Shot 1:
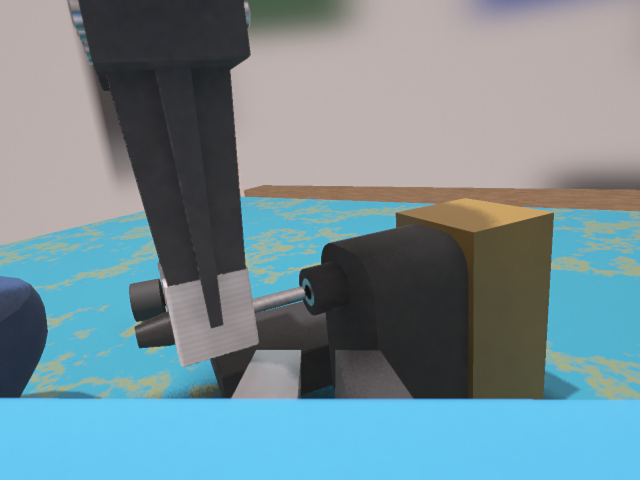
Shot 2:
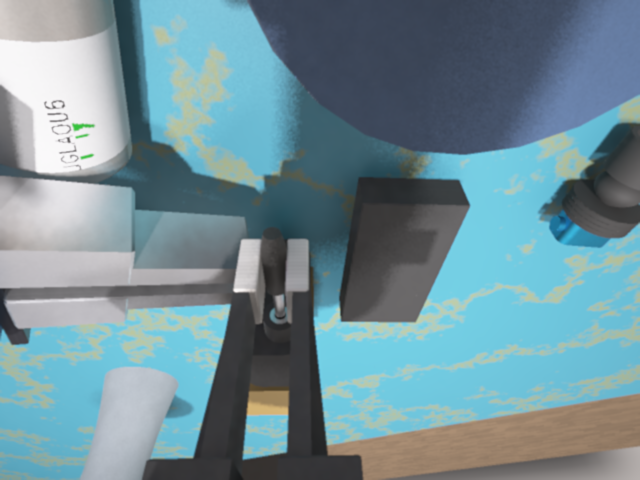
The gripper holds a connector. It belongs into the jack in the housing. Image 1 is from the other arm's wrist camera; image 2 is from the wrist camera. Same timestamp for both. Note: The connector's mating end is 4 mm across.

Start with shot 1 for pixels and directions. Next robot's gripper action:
It's lined up and straight, so slide it straight in.
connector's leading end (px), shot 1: [304, 292]
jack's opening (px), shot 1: [308, 292]
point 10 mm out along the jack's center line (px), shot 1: [275, 300]
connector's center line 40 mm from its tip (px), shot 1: [157, 331]
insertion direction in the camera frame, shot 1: [0.90, -0.20, 0.39]
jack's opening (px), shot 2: [280, 314]
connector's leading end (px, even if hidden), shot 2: [280, 313]
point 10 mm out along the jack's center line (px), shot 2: [278, 300]
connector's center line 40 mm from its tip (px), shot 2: [272, 244]
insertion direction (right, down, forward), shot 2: [-0.02, 0.67, 0.74]
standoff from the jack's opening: 1.2 mm
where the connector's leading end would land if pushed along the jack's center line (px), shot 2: [280, 315]
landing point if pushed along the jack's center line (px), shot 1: [308, 291]
